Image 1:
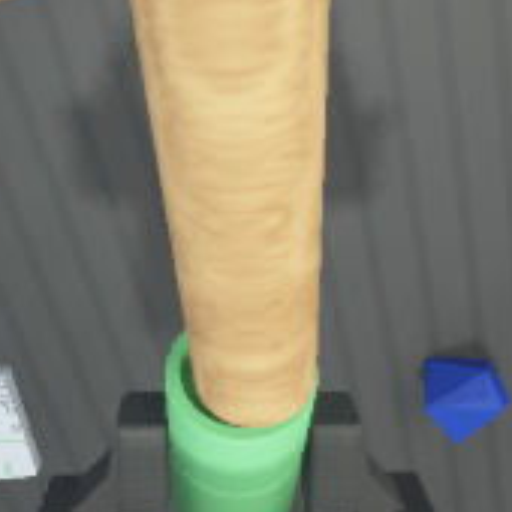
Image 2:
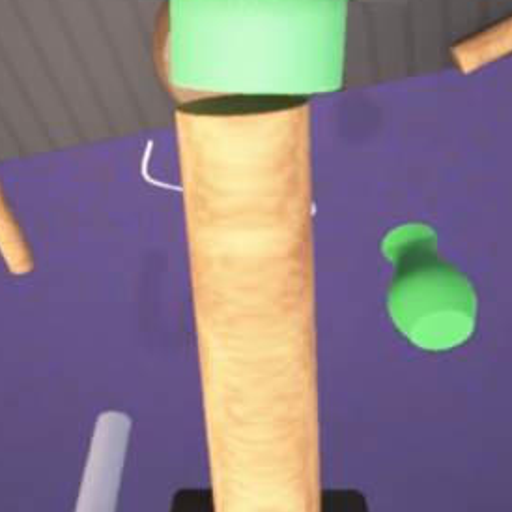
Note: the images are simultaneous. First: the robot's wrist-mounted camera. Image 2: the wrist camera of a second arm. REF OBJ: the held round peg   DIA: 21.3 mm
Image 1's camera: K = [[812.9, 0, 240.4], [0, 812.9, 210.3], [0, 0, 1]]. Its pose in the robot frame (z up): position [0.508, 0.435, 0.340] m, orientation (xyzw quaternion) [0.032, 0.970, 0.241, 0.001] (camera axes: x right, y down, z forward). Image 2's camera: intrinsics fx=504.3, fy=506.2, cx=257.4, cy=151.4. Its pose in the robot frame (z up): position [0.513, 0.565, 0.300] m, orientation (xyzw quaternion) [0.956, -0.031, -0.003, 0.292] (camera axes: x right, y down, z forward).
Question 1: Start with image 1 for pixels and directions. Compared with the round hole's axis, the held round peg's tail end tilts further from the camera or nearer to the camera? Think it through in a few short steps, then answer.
If it were straight, the held round peg would be seen about 30° from end-on
It's seen about 32° from end-on
Its tail end leans 32 - 30 = 2° further from the camera, so its leading end points nearer to the camera
Answer: further

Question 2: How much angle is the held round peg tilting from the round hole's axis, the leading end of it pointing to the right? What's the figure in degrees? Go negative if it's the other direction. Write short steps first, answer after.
Leading end at x=255, y=371
50 mm back along its center line: x=241, y=163
If it were straight, that would be at x=274, y=173
The difference has a component of 33.9 px to the left
At about 7.74 px/mm, that's 33.9 / 7.74 = 4.4 mm
Its tail end leans asin(4.4 / 50) = 5° that way, so its leading end points to the right
Answer: 5

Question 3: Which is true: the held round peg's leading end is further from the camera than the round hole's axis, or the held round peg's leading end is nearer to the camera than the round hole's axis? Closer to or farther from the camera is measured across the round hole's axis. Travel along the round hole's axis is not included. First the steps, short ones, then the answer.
Image 1: leading end at x=255, y=371, round hole at x=241, y=370
Image 2: leading end at x=242, y=103, round hole at x=256, y=83
Let g be the gap along the axis, d the offset away from image 1's camera, and s the offset to the right in image 1
s ≈ 2.4 mm
In image 1 it looks -0.1 mm out along the axis: 0.5 g + 0.87 d - 0.01 s = -0.1
In image 2 it looks 3.2 mm out along the axis: 1.0 g - 0.09 d + 0.01 s = 3.2
Solving: g = 3.0 mm, d = -1.8 mm
Answer: nearer
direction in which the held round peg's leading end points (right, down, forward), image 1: [0.05, 0.68, 0.73]
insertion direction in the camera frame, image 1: [-0.04, 0.66, 0.75]
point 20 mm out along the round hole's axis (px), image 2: x=253, y=201
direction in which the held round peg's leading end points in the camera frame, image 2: [-0.06, -0.96, -0.26]
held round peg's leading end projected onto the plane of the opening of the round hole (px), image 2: x=242, y=84
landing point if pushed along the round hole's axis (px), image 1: x=254, y=380
